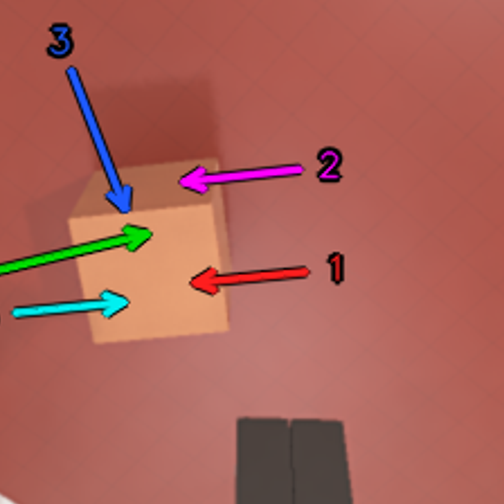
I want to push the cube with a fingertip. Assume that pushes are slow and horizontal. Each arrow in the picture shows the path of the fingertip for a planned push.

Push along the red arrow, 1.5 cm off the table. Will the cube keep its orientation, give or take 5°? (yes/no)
no
